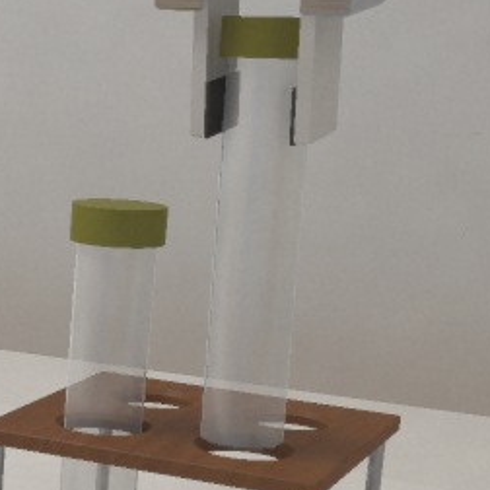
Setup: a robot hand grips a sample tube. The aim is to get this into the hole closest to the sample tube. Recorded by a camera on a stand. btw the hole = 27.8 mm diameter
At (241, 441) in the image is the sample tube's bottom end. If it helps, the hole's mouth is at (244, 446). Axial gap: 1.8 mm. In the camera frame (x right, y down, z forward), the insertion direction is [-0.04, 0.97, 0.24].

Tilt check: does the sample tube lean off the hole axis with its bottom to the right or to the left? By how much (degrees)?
1° right
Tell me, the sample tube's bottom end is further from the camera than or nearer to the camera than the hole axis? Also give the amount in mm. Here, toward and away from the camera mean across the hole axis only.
Hard to tell from this view: probably between 9.0 mm nearer and 2.0 mm further. A closer look or another angle would help.
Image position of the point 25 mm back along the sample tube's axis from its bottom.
(247, 363)
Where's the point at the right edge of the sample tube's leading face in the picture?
(278, 443)
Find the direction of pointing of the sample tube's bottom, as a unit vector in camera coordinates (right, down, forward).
[-0.02, 0.97, 0.23]
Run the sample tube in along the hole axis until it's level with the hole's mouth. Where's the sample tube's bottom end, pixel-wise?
(240, 446)
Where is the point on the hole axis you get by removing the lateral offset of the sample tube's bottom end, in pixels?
(244, 441)
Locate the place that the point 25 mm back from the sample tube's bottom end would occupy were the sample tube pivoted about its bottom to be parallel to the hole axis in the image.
(249, 363)
